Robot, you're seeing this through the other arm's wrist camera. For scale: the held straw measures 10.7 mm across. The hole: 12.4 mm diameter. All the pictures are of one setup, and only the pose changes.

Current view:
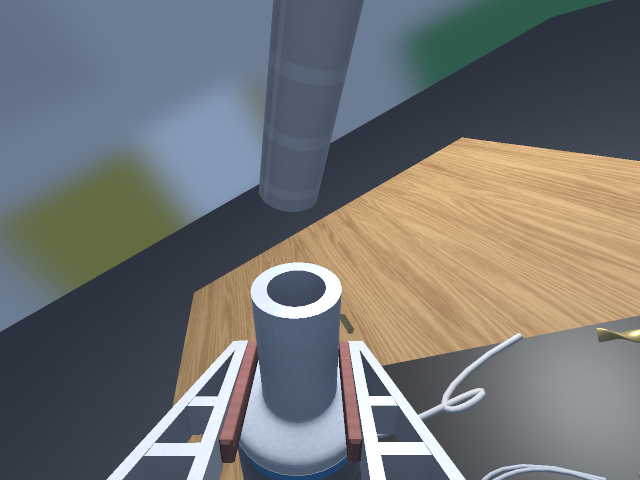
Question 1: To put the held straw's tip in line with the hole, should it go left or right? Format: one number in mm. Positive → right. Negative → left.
0.9
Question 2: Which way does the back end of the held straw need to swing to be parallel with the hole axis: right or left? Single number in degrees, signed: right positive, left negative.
-9

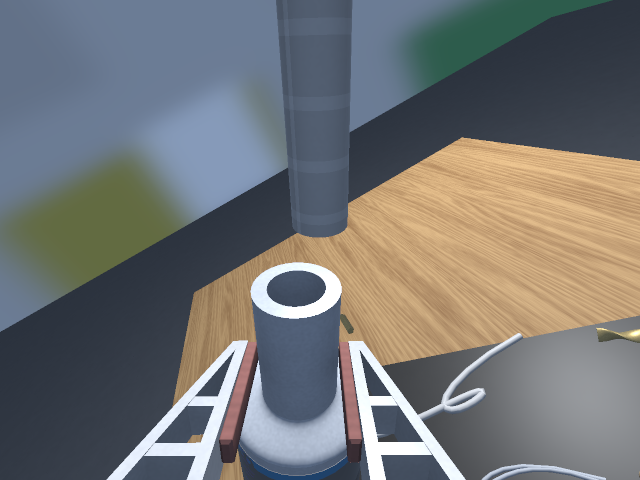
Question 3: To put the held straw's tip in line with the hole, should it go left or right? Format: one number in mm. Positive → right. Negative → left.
-4.9
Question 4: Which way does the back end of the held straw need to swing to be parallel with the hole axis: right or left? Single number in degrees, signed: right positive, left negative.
2

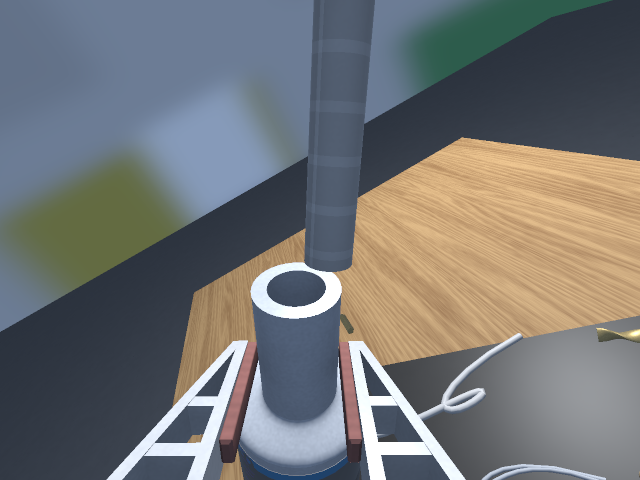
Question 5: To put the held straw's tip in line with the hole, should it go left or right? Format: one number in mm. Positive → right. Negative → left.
-6.9
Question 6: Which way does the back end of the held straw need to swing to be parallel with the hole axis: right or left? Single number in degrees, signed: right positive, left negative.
-3

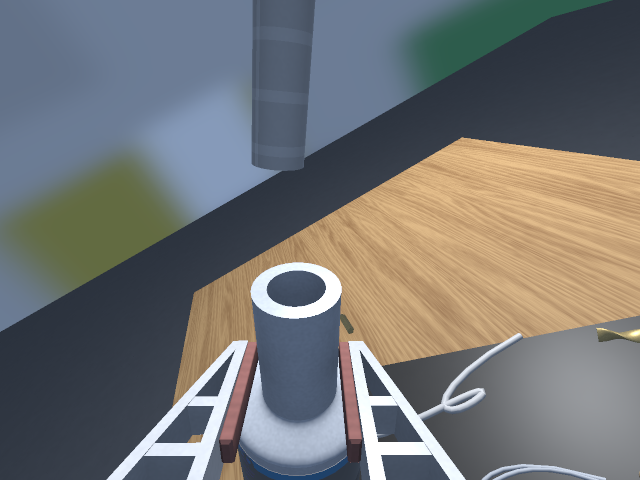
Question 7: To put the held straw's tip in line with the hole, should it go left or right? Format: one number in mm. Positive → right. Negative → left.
2.7
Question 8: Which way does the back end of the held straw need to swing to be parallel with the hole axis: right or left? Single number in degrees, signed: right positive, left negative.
-5

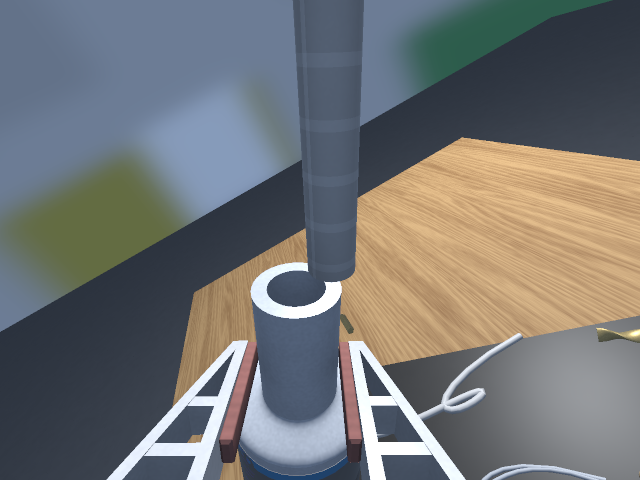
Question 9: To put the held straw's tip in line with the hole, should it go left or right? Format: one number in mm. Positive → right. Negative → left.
-7.6
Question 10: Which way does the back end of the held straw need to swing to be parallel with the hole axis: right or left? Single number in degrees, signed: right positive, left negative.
2

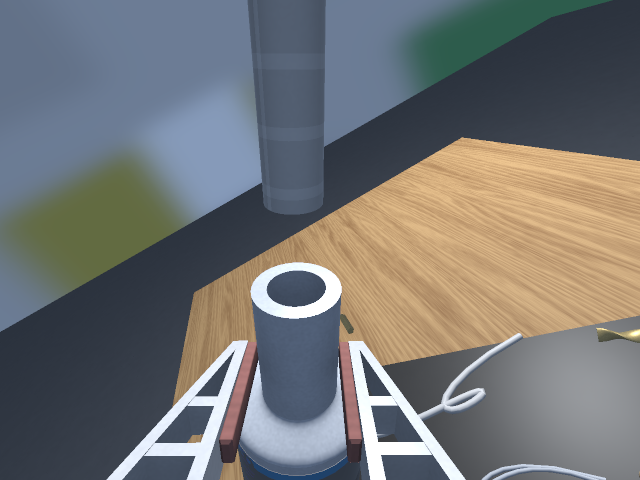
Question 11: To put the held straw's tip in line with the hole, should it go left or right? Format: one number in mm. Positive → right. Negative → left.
0.0
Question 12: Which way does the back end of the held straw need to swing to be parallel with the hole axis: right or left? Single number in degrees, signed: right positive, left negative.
0

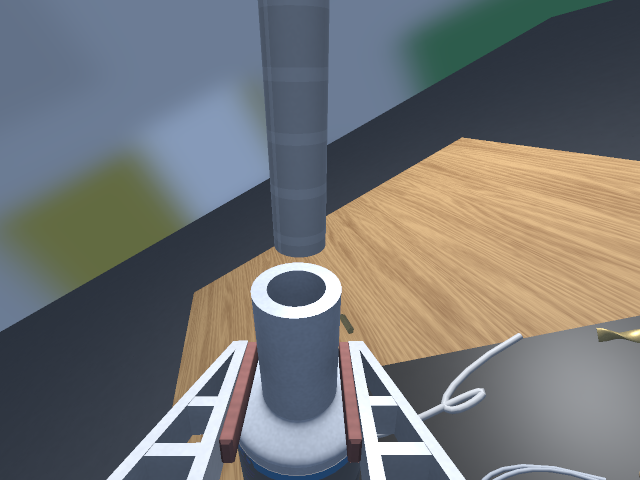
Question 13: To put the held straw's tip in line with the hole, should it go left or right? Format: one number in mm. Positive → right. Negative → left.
-1.0
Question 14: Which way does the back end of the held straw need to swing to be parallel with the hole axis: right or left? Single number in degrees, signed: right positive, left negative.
0

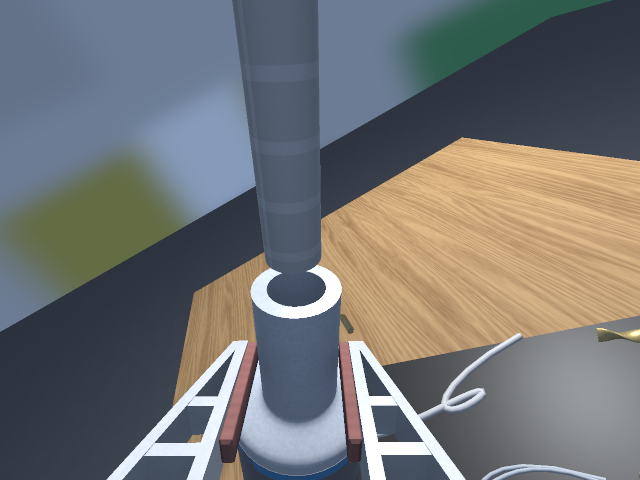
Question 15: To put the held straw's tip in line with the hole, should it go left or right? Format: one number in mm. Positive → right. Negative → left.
0.4
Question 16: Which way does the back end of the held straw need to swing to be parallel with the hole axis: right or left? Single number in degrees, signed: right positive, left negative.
2
